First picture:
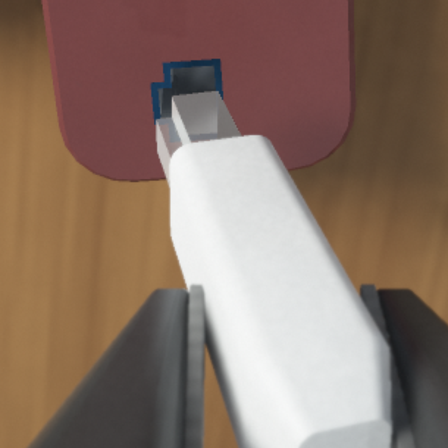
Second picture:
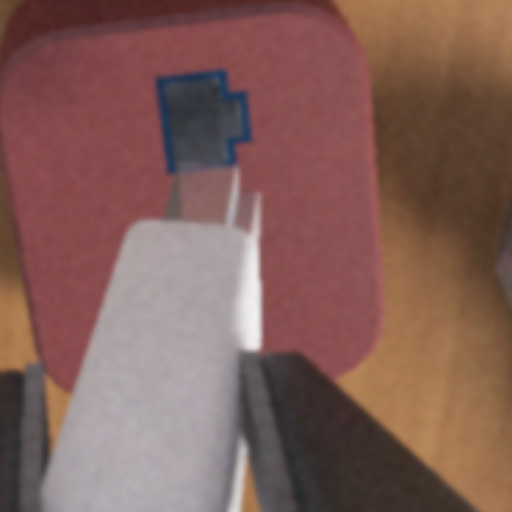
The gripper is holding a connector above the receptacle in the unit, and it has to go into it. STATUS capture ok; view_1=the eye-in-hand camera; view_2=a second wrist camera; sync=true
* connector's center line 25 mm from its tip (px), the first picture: (242, 238)
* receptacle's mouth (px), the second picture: (196, 122)
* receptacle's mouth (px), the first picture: (194, 101)
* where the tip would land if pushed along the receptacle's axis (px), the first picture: (194, 82)
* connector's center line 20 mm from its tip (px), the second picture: (186, 315)

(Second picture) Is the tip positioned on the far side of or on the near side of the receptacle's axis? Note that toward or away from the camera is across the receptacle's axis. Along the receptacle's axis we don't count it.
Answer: far side

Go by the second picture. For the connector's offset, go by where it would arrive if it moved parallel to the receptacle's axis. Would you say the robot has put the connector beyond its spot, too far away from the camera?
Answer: Yes

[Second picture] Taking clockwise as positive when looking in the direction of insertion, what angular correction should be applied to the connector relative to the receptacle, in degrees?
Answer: -3.9°

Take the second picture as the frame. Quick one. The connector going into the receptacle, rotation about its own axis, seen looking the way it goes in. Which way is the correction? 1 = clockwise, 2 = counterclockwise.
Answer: 2
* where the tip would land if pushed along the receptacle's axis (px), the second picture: (197, 145)
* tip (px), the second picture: (210, 207)

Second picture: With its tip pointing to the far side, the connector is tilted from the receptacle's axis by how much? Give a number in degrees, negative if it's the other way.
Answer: 3.0

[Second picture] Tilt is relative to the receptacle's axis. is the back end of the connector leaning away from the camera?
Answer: no
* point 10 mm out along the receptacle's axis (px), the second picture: (204, 162)
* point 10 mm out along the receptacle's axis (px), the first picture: (194, 133)
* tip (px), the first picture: (194, 129)

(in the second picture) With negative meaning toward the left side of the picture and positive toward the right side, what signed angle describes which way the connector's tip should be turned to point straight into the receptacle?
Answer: -12.5°

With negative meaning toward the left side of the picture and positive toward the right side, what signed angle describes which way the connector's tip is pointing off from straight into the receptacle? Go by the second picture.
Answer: +12.5°
